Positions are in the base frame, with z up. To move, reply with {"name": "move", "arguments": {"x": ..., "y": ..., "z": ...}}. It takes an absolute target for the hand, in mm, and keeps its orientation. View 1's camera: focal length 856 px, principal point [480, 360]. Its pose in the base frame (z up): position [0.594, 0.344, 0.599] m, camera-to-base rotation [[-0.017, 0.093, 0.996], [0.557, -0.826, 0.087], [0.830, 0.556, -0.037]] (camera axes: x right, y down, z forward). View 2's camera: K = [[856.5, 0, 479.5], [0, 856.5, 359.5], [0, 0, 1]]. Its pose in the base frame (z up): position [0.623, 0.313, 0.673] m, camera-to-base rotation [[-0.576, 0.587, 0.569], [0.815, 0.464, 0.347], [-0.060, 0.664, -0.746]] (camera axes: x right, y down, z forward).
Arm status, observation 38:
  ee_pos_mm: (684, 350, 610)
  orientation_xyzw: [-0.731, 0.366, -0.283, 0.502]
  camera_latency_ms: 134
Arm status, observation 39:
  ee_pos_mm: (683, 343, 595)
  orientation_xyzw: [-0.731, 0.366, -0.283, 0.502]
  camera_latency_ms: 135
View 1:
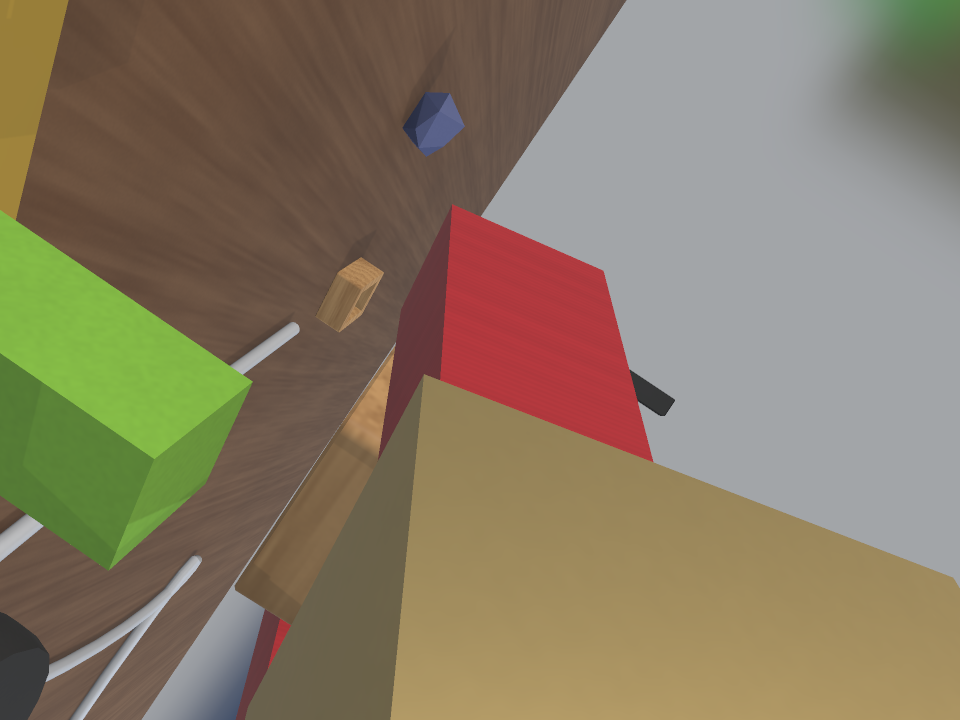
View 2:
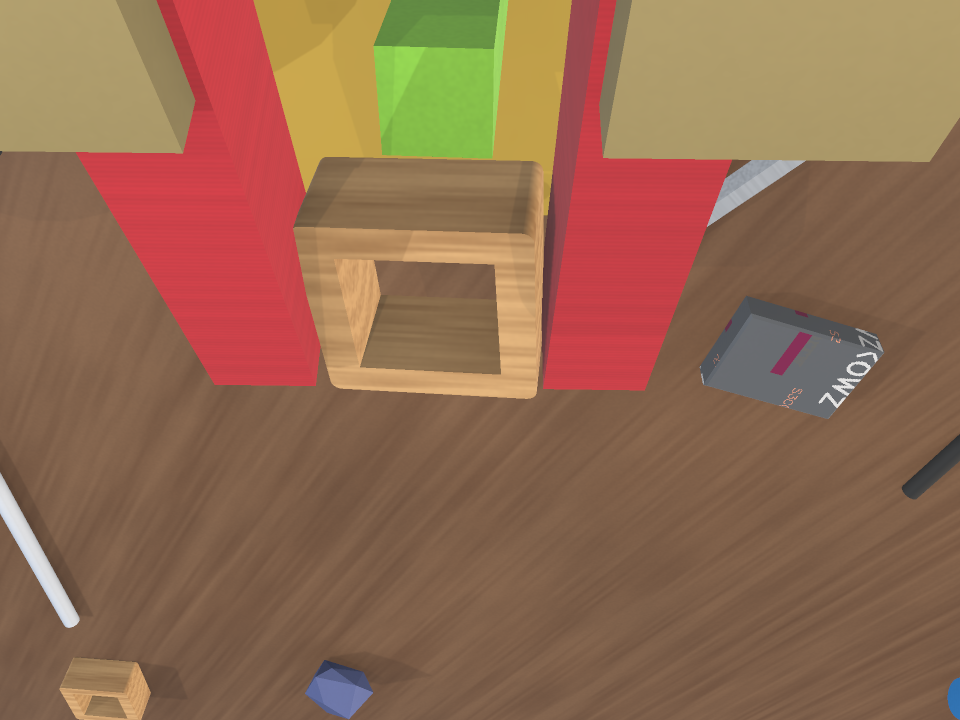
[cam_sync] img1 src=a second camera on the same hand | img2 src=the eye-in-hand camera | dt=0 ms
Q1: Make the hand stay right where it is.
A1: {"name": "move", "arguments": {"x": 683, "y": 343, "z": 595}}

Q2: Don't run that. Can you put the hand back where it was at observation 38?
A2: {"name": "move", "arguments": {"x": 684, "y": 350, "z": 610}}

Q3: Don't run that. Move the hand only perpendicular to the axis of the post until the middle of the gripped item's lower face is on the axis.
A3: {"name": "move", "arguments": {"x": 672, "y": 334, "z": 595}}
